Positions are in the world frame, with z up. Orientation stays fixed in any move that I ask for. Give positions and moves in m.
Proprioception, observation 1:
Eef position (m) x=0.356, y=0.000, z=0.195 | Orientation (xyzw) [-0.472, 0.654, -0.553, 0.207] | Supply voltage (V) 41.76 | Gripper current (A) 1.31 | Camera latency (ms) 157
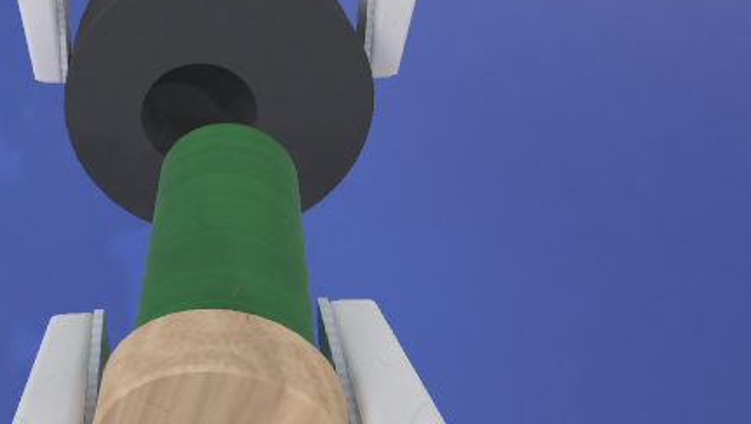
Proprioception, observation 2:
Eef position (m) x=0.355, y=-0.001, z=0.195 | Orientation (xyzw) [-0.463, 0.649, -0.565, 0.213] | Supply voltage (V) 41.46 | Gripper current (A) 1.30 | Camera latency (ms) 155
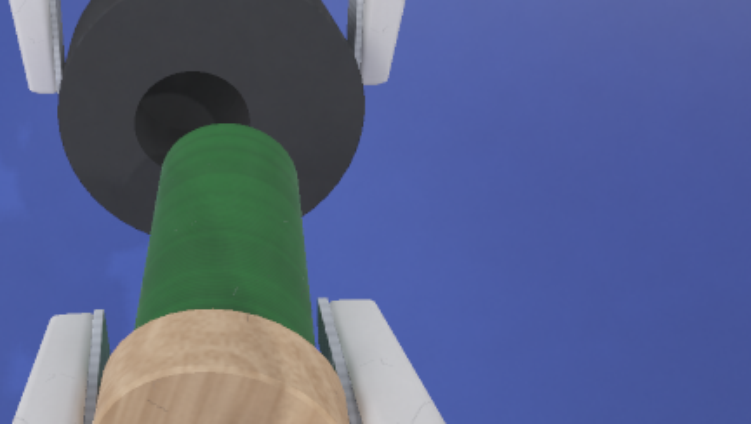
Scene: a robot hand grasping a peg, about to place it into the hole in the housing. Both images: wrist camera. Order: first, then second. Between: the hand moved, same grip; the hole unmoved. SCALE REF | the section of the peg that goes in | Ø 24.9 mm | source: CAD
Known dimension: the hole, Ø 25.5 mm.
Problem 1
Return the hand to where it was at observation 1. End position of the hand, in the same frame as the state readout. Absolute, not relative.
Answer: x=0.356, y=0.000, z=0.195

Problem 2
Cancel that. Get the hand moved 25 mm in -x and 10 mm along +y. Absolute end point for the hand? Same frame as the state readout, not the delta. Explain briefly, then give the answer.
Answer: Now at x=0.355, y=-0.001, z=0.195
Move by x=-0.025, y=0.010, z=0.000
x: 0.355 - 0.025 = 0.330
y: -0.001 + 0.010 = 0.009
z: 0.195 + 0.000 = 0.195
Answer: x=0.330, y=0.009, z=0.195

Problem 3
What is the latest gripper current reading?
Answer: 1.30 A
